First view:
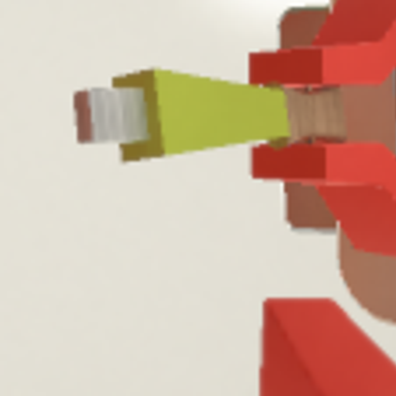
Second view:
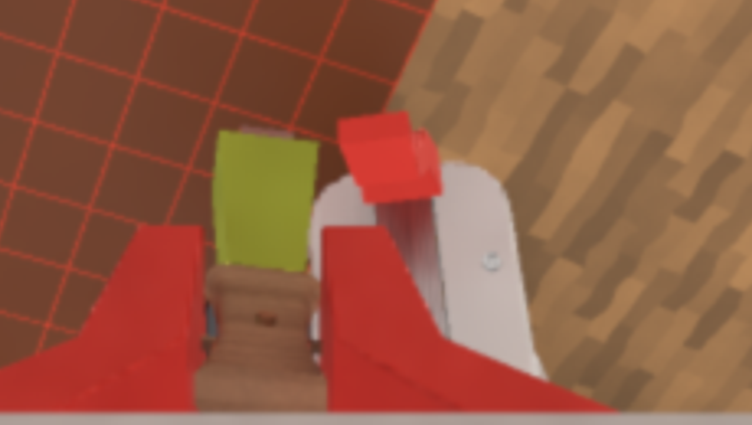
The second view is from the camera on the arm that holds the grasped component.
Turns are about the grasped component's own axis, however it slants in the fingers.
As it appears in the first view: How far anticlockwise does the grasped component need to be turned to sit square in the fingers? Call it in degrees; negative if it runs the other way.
-7
